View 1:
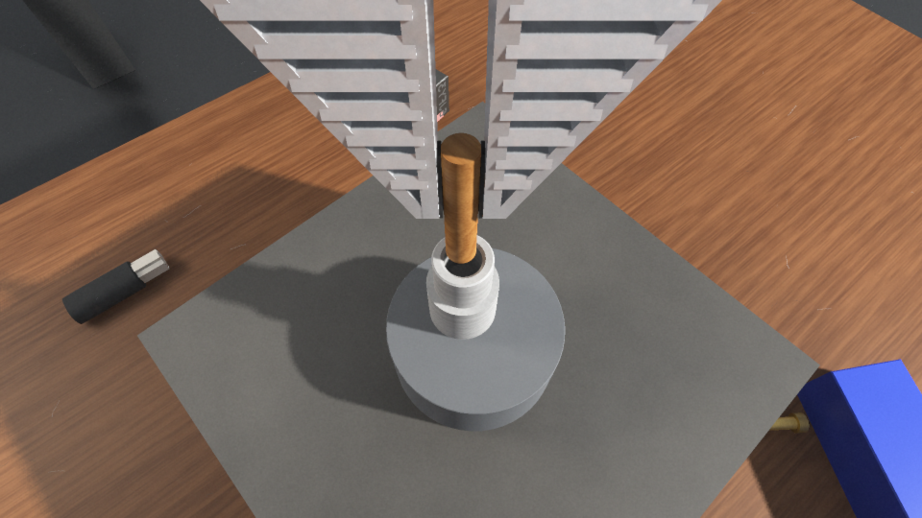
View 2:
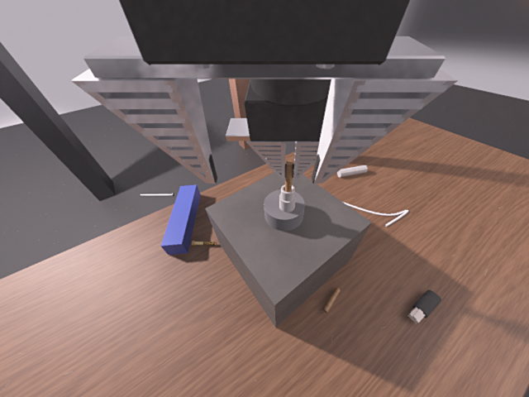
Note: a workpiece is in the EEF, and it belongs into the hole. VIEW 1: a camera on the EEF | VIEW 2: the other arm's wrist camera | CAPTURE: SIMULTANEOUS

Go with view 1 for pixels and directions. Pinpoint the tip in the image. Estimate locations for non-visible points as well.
x=461, y=250
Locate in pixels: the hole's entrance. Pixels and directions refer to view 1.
x=462, y=258
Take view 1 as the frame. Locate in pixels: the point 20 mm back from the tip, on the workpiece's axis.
x=461, y=203
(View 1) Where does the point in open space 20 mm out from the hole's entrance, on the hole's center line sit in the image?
x=463, y=211
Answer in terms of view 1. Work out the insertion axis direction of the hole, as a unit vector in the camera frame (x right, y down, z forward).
[0.00, 0.48, 0.88]
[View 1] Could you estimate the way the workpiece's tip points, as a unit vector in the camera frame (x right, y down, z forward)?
[0.00, 0.48, 0.88]
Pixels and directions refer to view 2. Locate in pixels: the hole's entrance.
x=287, y=188
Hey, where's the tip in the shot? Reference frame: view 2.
x=288, y=189
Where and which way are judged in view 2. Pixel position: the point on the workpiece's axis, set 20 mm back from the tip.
x=289, y=176
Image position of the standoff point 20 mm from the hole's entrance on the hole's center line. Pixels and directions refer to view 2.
x=288, y=175
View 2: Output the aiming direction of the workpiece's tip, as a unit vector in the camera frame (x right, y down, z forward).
[0.05, 0.69, 0.72]
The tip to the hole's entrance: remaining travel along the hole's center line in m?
0.0002 m
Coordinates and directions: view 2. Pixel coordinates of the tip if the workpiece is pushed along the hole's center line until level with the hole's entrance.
x=288, y=190
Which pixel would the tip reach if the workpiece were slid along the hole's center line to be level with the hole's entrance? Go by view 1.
x=461, y=250
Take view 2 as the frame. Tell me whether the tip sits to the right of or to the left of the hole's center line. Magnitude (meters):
0.0005 m right
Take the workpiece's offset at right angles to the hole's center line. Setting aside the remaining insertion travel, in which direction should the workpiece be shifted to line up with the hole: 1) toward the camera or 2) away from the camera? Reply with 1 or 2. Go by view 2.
2
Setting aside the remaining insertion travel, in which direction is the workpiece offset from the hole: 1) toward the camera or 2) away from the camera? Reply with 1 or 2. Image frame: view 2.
1
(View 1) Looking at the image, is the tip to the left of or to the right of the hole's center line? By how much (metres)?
0.0005 m left
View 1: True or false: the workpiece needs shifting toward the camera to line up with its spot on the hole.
True
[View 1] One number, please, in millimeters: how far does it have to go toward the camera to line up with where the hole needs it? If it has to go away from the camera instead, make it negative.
+2.2 mm
